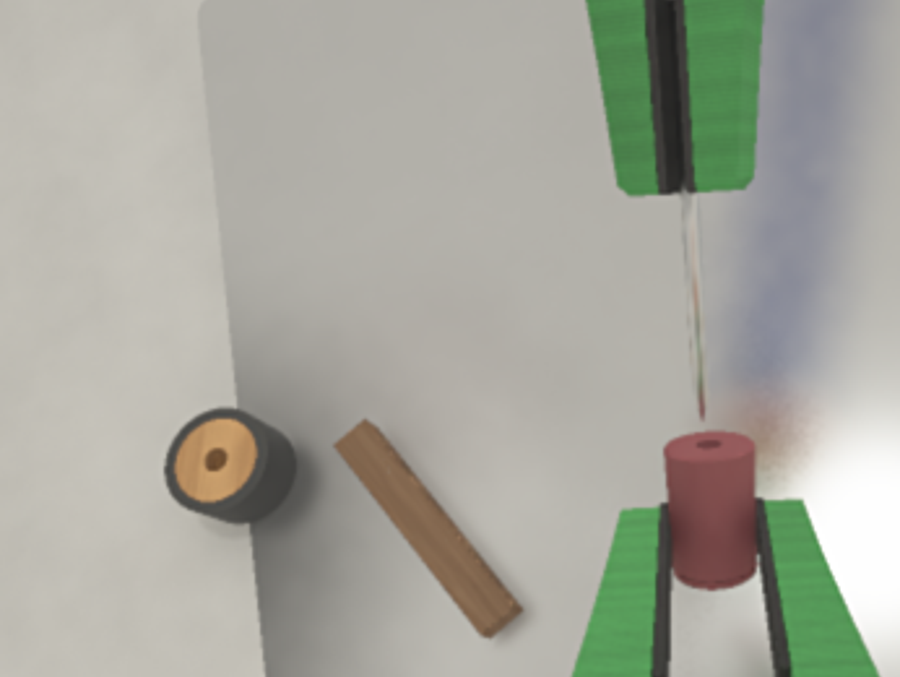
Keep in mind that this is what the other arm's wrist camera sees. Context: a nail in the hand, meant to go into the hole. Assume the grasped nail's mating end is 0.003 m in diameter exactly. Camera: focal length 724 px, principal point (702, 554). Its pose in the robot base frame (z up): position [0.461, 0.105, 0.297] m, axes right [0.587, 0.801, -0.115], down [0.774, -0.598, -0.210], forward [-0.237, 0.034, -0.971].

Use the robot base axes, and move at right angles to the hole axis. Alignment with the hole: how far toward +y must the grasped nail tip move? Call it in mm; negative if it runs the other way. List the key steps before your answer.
Move to the right ≈ 0.9 mm, along [0.55, 0.83, -0.09]
Move further from the camera ≈ -7.6 mm, along [-0.57, 0.29, -0.77]
y: 0.9 × 0.83 + -7.6 × 0.29 = -1.5 mm
Final answer: -1.5
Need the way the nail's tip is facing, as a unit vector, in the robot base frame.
[0.61, -0.47, -0.63]
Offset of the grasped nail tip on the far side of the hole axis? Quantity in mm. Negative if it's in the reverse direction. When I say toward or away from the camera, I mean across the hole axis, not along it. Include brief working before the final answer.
Tip at (702, 421), hole at (708, 444)
Gap along the axis ≈ 1.7 mm
Pushed straight in, it lands at (703, 431)
Its miss has a component of 13.5 px further from the camera
Scale that way ≈ 1.78 px/mm
Offset = 13.5 / 1.78 = 7.6 mm
Final answer: 7.6
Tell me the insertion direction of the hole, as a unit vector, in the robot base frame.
[0.61, -0.47, -0.63]
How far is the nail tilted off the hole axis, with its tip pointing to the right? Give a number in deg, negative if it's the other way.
0
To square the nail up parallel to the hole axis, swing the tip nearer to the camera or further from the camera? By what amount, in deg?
0 degrees
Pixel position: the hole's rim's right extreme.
(722, 443)
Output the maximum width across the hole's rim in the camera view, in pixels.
27 px
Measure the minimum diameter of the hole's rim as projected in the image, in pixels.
8 px
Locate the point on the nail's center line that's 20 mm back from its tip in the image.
(695, 302)
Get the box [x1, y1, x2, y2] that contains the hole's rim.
[695, 440, 722, 448]
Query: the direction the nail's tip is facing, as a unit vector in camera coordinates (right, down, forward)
[0.05, 0.89, 0.45]
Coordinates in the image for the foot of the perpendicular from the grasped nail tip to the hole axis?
(708, 434)
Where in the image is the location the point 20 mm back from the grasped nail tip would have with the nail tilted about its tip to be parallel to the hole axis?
(695, 302)
